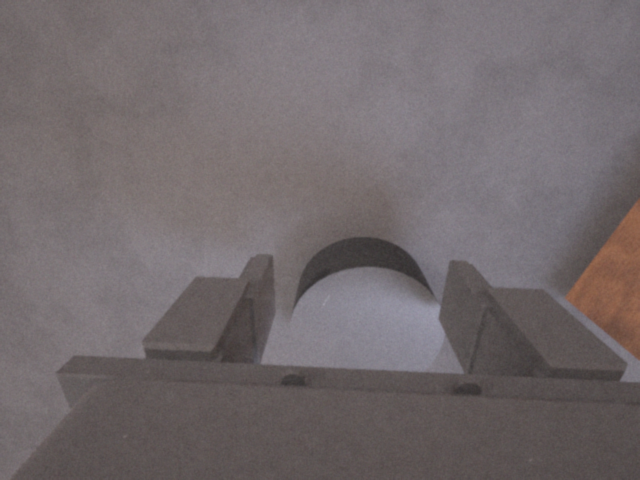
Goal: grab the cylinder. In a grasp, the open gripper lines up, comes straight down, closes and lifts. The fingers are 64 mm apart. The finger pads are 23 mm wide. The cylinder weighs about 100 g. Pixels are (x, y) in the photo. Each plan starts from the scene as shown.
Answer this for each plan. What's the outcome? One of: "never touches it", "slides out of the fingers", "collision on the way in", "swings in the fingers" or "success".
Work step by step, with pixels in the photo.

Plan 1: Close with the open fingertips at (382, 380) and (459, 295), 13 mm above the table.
Way in: clear.
The fingers overlap it by 19 mm from their tips.
They meet a corner or a slope.
That's too steep for friction to hold.
Answer: slides out of the fingers

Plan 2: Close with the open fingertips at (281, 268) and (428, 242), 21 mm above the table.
Way in: clear.
The fingers overlap it by 11 mm from their tips.
They meet a corner or a slope.
That's too steep for friction to hold.
Answer: slides out of the fingers
